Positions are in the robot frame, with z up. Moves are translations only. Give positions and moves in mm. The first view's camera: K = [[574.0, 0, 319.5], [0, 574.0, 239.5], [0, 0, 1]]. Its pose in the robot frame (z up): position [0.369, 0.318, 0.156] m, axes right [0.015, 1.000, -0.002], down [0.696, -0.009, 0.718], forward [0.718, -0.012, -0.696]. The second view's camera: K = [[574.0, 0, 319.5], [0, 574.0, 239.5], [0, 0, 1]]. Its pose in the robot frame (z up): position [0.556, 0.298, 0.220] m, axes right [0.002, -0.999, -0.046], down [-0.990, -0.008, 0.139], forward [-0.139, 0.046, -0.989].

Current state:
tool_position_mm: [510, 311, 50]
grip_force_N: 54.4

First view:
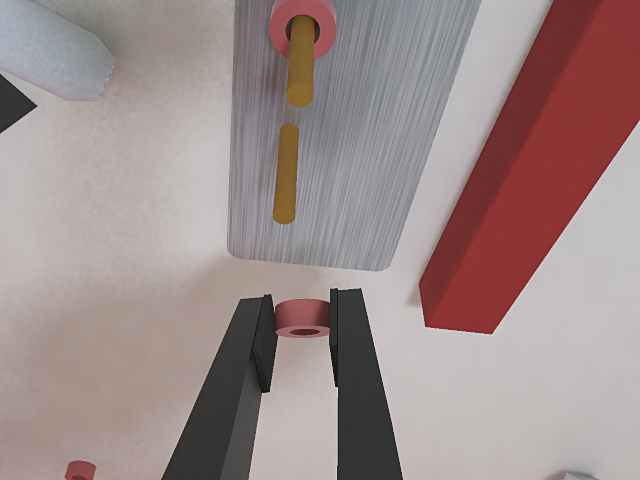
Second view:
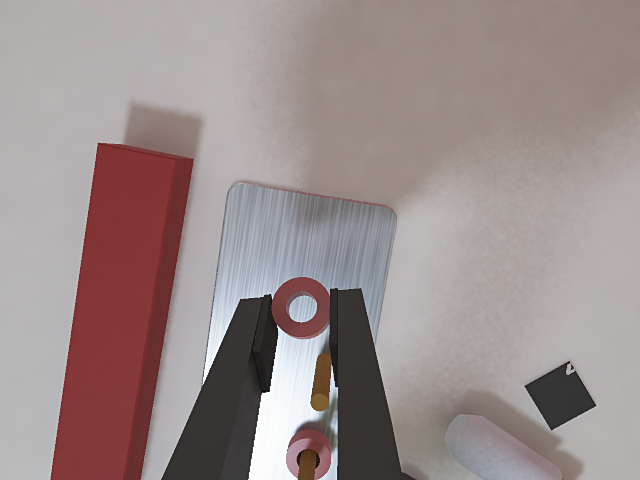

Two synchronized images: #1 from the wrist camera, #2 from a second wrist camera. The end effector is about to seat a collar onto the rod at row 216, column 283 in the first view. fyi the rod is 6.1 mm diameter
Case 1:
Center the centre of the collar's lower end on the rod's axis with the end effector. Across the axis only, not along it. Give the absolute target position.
[478, 306, 50]
